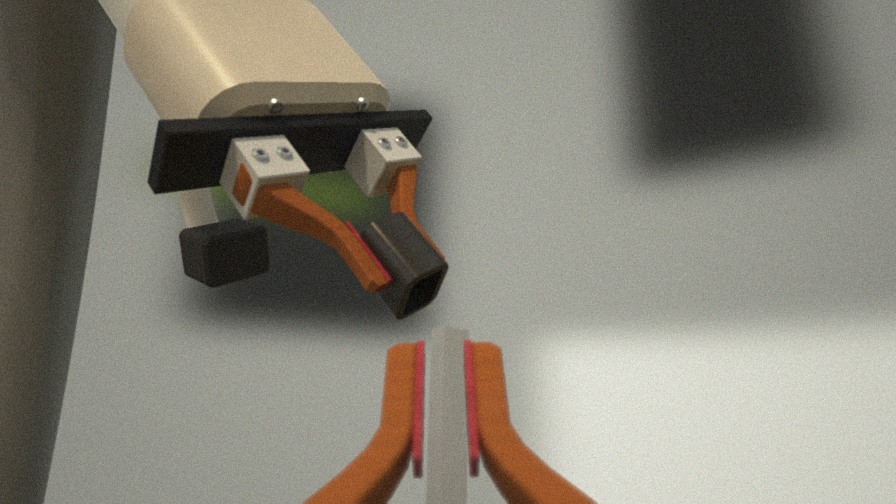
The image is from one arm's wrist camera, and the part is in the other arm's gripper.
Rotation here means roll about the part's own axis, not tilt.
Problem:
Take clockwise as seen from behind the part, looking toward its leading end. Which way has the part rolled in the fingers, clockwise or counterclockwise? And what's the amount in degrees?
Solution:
14 deg clockwise
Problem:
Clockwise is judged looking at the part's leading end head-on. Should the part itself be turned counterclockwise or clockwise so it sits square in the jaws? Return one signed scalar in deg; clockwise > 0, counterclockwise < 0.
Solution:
14
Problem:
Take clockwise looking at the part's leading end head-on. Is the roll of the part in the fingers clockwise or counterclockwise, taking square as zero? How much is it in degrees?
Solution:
14 deg counterclockwise
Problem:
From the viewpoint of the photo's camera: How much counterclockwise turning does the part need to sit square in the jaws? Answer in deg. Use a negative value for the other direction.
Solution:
-14
